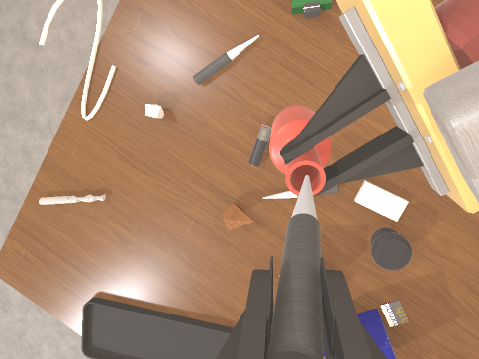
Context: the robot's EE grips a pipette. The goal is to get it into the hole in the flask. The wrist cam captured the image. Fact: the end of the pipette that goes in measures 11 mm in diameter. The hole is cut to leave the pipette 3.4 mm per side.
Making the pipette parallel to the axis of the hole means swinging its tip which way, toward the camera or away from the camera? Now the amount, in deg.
Toward, 1°

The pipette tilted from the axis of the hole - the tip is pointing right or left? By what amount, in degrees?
Right, 6°

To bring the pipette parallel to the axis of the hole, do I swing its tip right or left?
Left

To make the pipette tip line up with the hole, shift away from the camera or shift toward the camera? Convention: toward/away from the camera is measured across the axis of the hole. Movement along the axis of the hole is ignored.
Away

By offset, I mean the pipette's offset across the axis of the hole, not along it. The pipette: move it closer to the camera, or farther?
Farther
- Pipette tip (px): (307, 176)
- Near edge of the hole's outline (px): (302, 165)
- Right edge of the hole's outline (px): (320, 176)
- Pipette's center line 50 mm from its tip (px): (302, 237)
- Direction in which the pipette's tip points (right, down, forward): [0.12, -0.35, 0.93]
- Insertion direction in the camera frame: [0.01, -0.36, 0.93]
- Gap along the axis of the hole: 10 mm
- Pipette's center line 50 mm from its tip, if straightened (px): (318, 237)
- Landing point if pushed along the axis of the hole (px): (305, 169)
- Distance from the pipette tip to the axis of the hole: 6 mm
